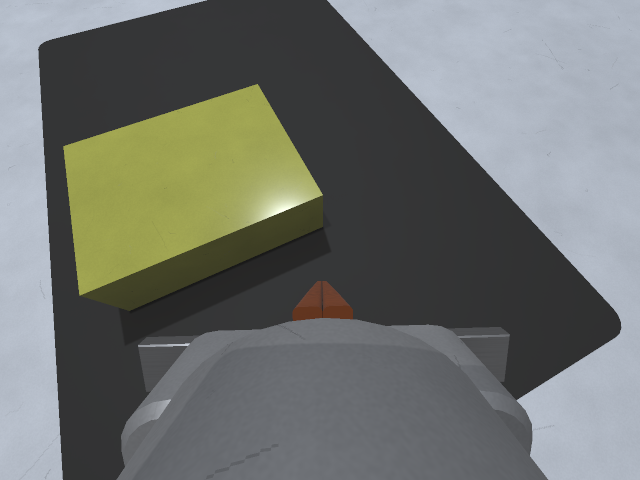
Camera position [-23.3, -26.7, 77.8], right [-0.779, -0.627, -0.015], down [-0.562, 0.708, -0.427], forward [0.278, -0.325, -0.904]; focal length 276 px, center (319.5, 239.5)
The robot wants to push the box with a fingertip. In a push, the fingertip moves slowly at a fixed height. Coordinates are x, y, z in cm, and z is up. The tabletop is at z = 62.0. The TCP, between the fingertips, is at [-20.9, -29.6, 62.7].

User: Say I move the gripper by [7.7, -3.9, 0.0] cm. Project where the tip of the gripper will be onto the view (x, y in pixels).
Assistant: [269, 180]

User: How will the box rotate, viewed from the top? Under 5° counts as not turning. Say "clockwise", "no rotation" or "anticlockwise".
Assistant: anticlockwise
